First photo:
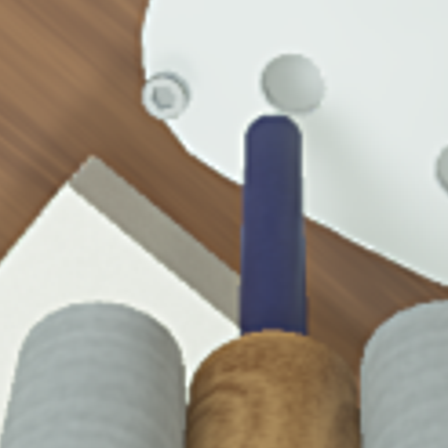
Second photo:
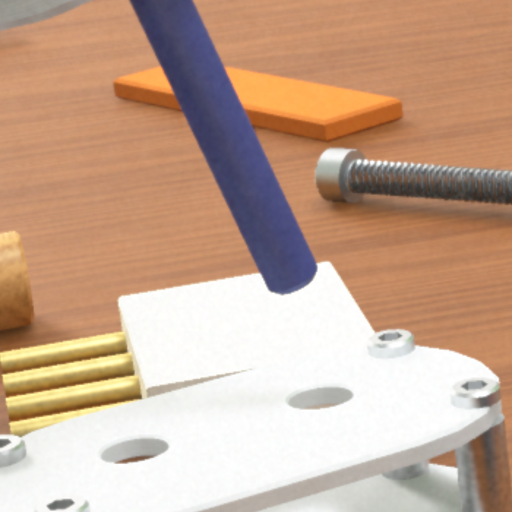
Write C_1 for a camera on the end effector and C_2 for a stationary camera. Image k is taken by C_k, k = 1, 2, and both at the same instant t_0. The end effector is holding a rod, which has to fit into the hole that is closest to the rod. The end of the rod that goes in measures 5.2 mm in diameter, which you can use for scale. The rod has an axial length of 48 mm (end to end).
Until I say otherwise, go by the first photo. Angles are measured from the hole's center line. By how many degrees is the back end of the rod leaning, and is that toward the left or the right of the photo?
12°, toward the right.
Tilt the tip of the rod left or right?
Right
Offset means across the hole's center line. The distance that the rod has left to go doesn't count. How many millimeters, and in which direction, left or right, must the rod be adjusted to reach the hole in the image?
1 mm, left
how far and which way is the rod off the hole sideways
1 mm right
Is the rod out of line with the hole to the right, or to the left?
right
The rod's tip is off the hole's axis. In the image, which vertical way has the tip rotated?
Up
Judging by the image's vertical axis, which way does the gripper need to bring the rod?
Up
